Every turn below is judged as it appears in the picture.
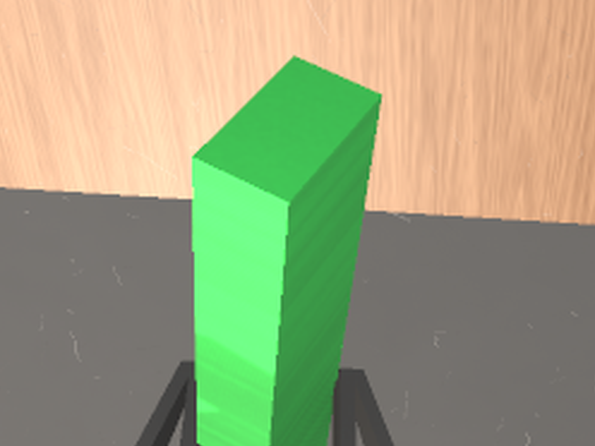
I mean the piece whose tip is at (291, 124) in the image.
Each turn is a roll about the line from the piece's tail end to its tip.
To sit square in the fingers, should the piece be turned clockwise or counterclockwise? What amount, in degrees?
Counterclockwise, 28.8 degrees
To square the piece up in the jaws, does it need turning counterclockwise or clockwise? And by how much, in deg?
Counterclockwise, 28.8 degrees
